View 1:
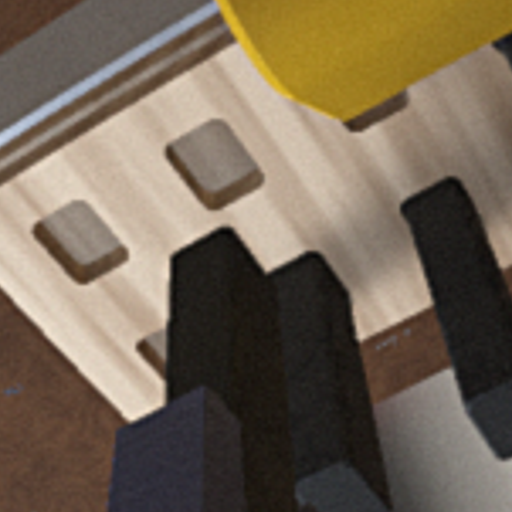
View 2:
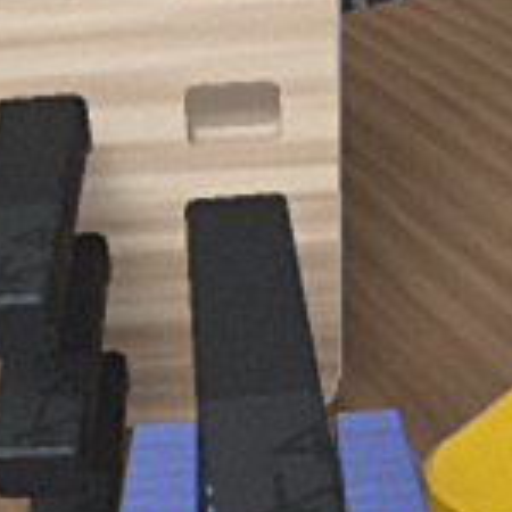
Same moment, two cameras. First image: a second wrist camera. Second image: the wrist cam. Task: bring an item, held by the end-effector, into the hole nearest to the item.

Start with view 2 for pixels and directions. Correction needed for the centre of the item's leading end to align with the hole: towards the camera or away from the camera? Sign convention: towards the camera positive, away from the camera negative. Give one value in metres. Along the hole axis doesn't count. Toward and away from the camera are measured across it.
0.0003
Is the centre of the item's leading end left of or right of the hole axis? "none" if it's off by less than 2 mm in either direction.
none
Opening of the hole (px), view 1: (215, 165)
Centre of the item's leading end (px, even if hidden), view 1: (224, 271)
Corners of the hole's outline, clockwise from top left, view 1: (158, 149), (220, 113), (270, 182), (210, 215)
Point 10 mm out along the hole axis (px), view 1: (217, 196)
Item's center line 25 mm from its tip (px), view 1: (227, 377)
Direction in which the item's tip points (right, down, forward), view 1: [-0.03, -0.58, 0.82]
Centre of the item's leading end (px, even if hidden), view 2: (237, 223)
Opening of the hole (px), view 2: (233, 114)
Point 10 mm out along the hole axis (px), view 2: (234, 145)
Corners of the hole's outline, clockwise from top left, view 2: (182, 85), (279, 79), (282, 143), (188, 149)
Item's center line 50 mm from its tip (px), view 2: (267, 478)
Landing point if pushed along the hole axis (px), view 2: (233, 116)
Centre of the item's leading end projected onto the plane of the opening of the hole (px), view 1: (216, 165)
